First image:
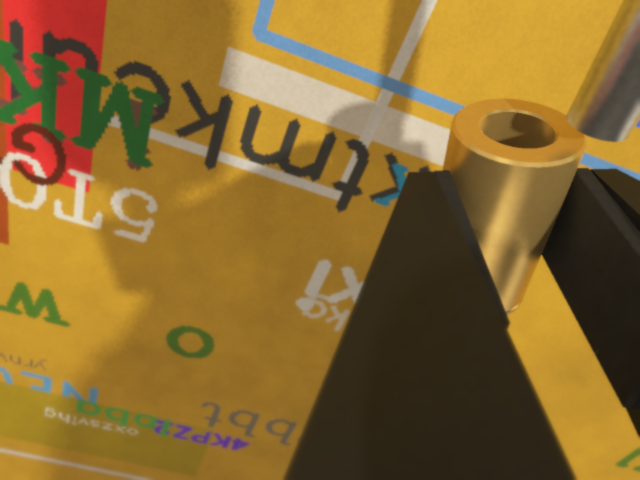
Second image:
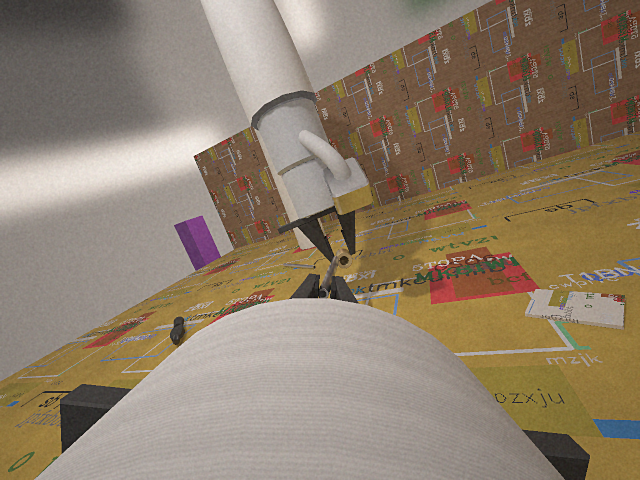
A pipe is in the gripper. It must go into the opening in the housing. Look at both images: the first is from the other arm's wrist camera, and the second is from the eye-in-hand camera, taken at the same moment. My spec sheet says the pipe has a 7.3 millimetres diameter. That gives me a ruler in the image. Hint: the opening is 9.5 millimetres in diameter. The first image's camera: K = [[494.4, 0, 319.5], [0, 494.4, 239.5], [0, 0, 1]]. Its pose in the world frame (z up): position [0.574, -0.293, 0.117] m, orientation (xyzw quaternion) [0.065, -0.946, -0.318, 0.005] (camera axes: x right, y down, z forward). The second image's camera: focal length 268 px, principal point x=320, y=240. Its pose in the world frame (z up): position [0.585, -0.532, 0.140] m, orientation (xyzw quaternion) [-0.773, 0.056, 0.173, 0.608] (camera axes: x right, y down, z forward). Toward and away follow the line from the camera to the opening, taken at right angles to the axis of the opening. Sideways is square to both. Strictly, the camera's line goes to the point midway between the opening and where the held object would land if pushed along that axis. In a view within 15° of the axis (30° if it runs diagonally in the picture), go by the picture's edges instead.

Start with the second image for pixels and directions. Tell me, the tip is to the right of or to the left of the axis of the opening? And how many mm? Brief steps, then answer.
Tip at x=336, y=259, opening at x=344, y=260
Gap along the axis ≈ 3.2 mm
Pushed straight in, it lands at x=336, y=258
Its miss has a component of 8.2 px to the left
Scale that way ≈ 0.97 px/mm
Offset = 8.2 / 0.97 = 8.5 mm
Answer: Left, 8.5 mm
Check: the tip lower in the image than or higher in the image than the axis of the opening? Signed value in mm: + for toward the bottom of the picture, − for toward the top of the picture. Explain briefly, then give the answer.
Tip at x=336, y=259, opening at x=344, y=260
Gap along the axis ≈ 3.2 mm
Pushed straight in, it lands at x=336, y=258
Its miss has a component of 1.8 px toward the top of the picture
Scale that way ≈ 0.95 px/mm
Offset = 1.8 / 0.95 = 1.9 mm
Answer: -1.9
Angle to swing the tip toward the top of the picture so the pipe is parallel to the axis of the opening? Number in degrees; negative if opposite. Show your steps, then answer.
Tip at x=336, y=259
50 mm back along its center line: x=331, y=271
If it were straight, that would be at x=337, y=270
The difference has a component of 0.6 px toward the bottom of the picture
At about 1.17 px/mm, that's 0.6 / 1.17 = 0.5 mm
Its tail end leans asin(0.5 / 50) = 1° that way, so its tip points toward the top of the picture
Answer: -1
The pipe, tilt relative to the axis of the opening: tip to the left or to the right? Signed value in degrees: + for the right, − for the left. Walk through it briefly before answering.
Tip at x=336, y=259
50 mm back along its center line: x=331, y=271
If it were straight, that would be at x=337, y=270
The difference has a component of 6.0 px to the left
At about 1.2 px/mm, that's 6.0 / 1.2 = 5.0 mm
Its tail end leans asin(5.0 / 50) = 6° that way, so its tip points to the right
Answer: 6
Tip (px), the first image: x=597, y=124
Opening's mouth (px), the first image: x=518, y=127
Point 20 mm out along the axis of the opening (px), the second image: x=345, y=264
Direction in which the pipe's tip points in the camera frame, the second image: [0.13, -0.13, 0.98]
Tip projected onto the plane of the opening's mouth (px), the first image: x=588, y=147
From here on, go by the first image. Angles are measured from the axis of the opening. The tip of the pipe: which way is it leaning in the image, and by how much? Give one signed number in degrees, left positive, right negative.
6°
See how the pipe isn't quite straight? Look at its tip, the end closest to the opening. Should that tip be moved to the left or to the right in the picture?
Right
